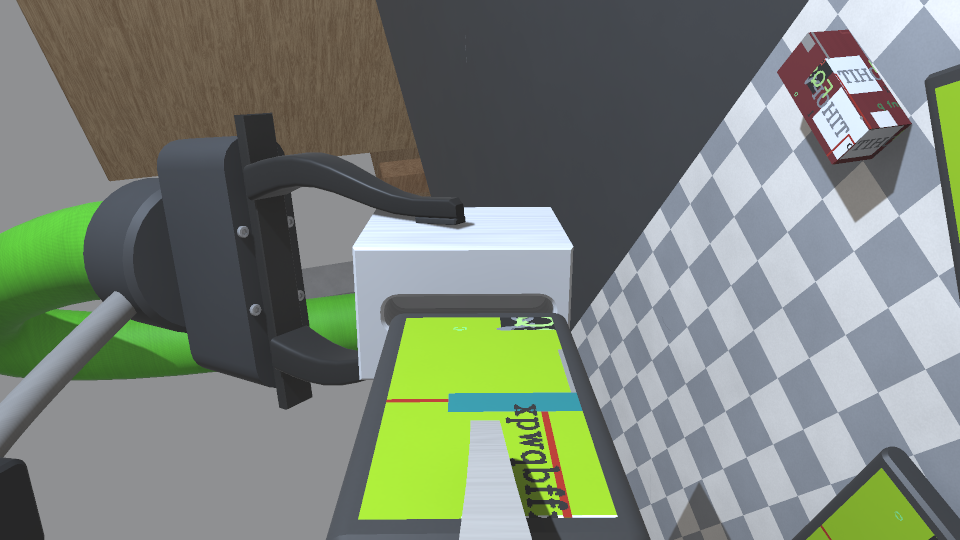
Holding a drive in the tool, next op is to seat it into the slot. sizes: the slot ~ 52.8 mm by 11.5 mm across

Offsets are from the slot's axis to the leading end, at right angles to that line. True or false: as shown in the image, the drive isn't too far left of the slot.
True
